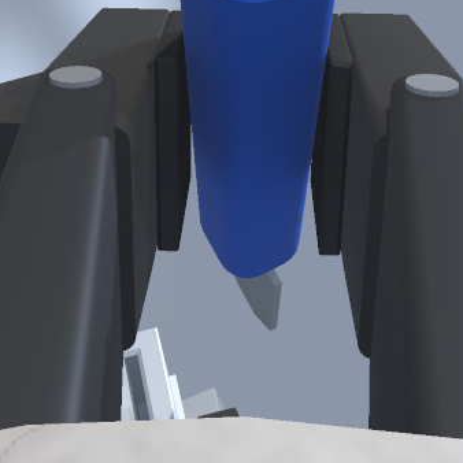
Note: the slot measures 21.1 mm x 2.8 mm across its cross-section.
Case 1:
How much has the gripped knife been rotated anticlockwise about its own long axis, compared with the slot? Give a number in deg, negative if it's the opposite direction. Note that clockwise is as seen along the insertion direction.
13
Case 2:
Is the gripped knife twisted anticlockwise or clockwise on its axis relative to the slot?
anticlockwise
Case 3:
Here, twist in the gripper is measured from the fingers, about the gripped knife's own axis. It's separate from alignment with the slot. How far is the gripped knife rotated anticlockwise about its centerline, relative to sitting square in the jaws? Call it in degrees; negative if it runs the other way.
29
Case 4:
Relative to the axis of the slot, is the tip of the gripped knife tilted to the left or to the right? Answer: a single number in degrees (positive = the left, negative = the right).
1
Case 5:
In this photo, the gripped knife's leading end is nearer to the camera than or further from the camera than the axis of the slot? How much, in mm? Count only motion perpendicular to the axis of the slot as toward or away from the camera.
further, 7 mm
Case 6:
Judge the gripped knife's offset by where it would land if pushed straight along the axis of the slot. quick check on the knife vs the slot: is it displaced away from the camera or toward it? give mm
away from the camera, 7 mm
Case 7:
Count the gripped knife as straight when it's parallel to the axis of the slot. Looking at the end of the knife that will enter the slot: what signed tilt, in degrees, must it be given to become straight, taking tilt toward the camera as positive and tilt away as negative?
18°
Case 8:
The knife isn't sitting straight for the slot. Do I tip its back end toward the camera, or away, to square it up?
Away
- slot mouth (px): (138,398)
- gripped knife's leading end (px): (247,298)
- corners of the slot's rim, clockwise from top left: (123,355), (136,352), (154,446), (139,450)
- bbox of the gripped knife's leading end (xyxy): [237, 282, 257, 314]
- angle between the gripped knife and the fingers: 52°
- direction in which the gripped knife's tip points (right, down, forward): [0.01, 0.49, 0.87]
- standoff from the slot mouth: 14 mm
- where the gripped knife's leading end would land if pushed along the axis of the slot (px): (252,340)
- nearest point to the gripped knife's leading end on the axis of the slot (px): (126,358)
